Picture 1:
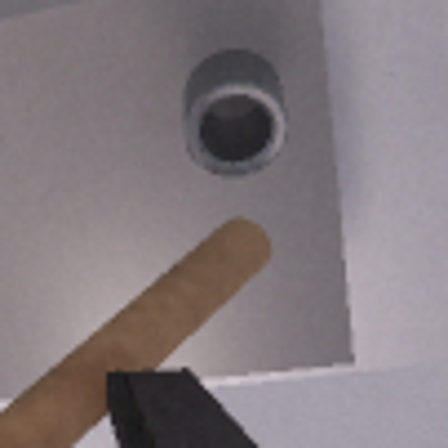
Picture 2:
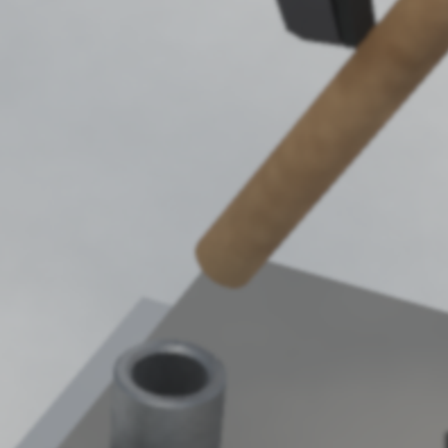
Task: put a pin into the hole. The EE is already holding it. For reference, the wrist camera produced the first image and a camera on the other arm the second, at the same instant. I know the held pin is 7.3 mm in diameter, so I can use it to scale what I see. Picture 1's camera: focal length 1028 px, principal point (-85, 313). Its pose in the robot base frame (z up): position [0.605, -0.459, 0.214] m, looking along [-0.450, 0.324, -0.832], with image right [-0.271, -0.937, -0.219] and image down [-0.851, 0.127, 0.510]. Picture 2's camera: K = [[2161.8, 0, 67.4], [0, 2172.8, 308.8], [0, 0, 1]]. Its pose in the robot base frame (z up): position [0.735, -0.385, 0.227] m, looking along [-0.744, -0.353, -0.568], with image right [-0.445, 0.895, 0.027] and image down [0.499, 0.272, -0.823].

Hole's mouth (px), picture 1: (235, 132)
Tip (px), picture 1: (243, 244)
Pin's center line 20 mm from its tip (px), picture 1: (160, 319)
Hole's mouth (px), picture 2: (170, 370)
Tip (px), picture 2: (223, 261)
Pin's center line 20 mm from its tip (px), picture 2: (314, 153)
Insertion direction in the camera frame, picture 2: [-0.03, 0.82, 0.57]
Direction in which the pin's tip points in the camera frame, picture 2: [-0.43, 0.55, 0.71]
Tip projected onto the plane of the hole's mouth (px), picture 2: (218, 318)
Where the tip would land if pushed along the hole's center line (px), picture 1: (241, 217)

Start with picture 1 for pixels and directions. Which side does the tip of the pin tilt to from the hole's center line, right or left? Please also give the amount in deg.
29° right

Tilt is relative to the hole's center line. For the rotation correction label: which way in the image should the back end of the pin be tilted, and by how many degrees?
Right, 29°

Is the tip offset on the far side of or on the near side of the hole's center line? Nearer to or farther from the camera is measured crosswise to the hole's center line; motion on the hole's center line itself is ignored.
Far side

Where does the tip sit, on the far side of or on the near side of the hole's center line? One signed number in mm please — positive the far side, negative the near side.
12

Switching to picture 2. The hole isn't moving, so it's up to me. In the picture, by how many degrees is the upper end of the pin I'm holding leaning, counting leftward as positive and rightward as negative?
-26°

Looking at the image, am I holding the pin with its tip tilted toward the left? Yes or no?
Yes
